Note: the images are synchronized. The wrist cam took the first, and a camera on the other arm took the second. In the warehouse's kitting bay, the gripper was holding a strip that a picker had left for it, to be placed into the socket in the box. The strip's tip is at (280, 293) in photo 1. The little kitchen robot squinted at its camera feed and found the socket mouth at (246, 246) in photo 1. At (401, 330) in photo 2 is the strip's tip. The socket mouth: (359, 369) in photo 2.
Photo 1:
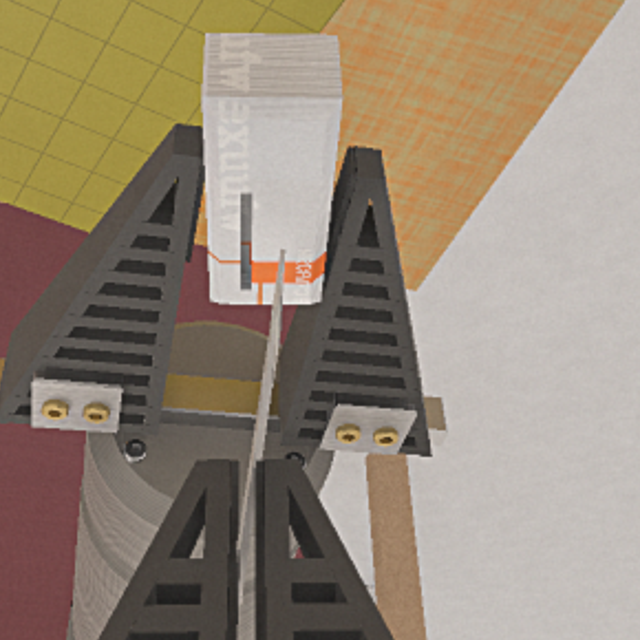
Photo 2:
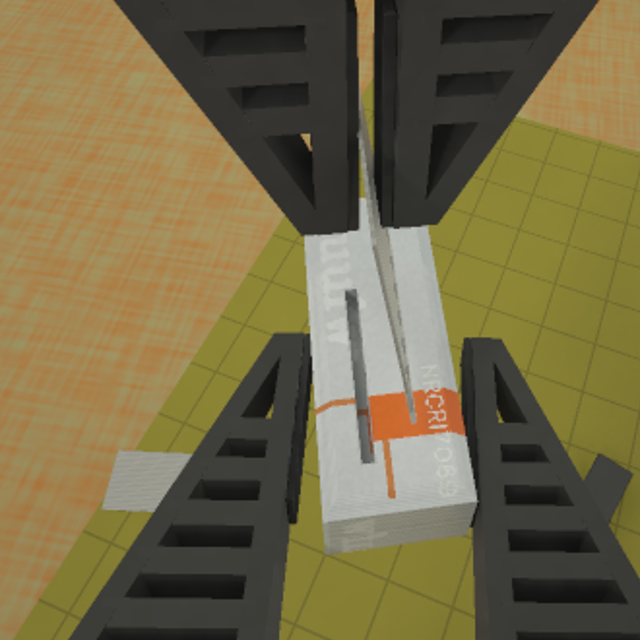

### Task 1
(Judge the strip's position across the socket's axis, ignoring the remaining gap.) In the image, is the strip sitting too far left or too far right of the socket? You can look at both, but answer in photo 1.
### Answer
Right

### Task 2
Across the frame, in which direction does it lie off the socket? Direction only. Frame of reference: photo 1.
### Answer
right

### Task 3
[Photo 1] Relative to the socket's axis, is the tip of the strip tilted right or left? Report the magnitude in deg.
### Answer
Right, 7.9°

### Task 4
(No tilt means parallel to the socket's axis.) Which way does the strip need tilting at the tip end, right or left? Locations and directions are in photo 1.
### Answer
Left

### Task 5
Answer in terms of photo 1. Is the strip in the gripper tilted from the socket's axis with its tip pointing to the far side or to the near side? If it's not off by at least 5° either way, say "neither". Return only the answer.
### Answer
neither
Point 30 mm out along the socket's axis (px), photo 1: (244, 411)
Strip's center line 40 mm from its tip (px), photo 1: (243, 549)
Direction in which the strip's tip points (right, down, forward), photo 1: [0.12, -0.79, 0.61]
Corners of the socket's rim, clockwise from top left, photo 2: (344, 289), (356, 287), (375, 461), (361, 463)
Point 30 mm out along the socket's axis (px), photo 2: (360, 247)
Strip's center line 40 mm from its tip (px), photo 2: (364, 152)
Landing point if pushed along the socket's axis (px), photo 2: (398, 363)
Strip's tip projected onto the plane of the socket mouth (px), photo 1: (280, 245)
